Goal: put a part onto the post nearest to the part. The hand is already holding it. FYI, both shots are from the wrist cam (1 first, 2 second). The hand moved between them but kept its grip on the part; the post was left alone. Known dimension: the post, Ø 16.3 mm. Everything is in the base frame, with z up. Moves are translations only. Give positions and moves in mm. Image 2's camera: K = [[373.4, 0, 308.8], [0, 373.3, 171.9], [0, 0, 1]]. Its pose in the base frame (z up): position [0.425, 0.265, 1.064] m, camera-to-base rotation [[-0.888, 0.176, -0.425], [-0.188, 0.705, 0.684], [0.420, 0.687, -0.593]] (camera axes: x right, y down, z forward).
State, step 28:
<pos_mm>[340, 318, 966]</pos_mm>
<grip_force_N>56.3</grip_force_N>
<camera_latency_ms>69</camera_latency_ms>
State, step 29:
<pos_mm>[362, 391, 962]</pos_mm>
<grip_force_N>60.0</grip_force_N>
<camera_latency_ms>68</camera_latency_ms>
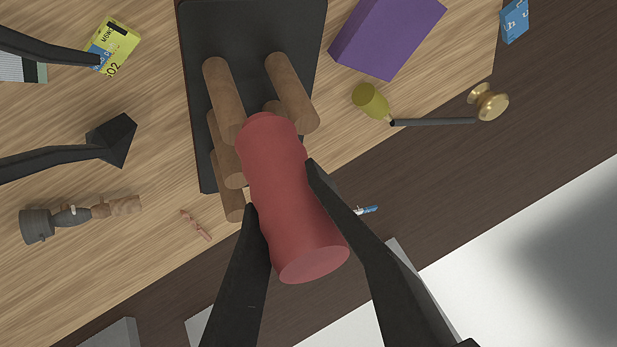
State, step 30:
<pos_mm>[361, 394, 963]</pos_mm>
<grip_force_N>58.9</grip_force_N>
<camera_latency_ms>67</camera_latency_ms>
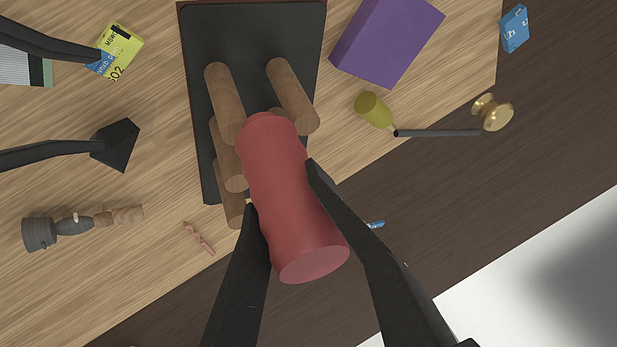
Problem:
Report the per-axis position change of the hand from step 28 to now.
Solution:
[21, 76, -3]
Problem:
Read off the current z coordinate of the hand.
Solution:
963
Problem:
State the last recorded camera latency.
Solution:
67 ms
